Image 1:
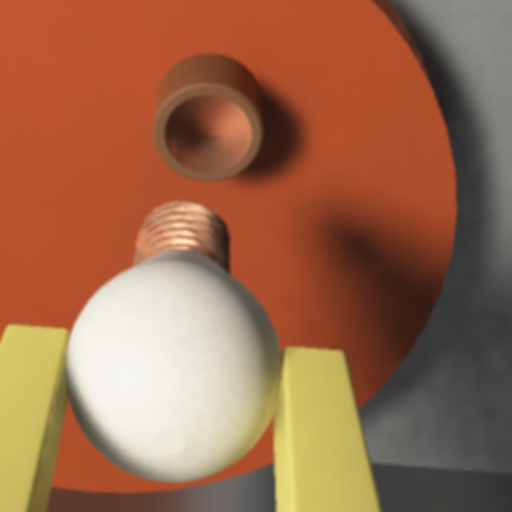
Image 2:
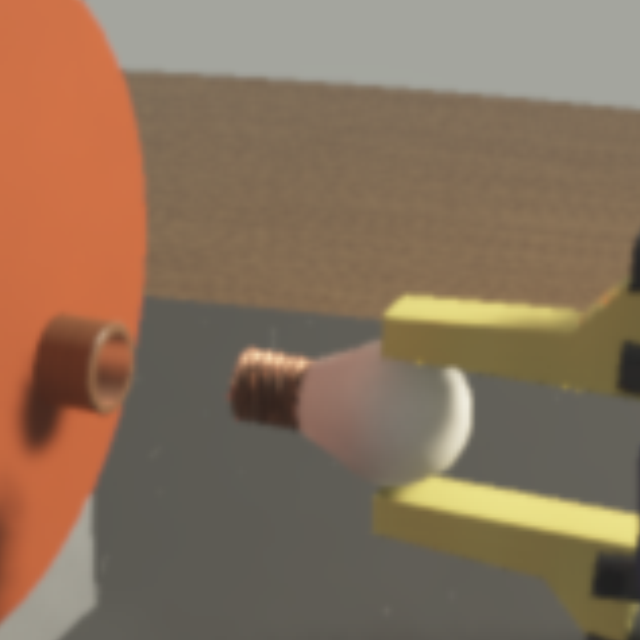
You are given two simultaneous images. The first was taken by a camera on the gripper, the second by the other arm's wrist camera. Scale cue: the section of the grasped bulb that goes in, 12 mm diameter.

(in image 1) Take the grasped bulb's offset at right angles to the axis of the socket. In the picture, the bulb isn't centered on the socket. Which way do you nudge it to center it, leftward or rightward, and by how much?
Rightward, 2.3 mm

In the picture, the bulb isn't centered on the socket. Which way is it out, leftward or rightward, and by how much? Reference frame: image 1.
Leftward, 2.3 mm
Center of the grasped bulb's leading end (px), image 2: (243, 385)

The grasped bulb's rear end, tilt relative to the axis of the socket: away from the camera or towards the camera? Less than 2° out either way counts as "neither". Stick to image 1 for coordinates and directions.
neither
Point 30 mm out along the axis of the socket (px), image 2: (275, 398)
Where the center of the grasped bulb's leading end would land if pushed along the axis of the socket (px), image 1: (191, 146)
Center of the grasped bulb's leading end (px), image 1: (184, 238)
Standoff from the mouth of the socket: 25.3 mm
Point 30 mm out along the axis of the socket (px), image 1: (201, 245)
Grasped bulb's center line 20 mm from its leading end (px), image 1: (176, 334)

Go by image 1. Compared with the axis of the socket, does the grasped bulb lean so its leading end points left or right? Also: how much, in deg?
0°
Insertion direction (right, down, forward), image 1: [0.03, -0.41, 0.91]
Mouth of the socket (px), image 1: (207, 134)
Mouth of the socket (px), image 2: (113, 369)
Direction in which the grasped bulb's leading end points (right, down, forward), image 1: [0.03, -0.41, 0.91]

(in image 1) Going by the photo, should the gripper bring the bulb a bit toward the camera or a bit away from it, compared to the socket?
A bit toward the camera, 2.1 mm.

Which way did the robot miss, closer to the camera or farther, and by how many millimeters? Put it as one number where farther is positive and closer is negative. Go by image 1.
+2.1 mm
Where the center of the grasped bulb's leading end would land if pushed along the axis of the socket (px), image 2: (106, 361)
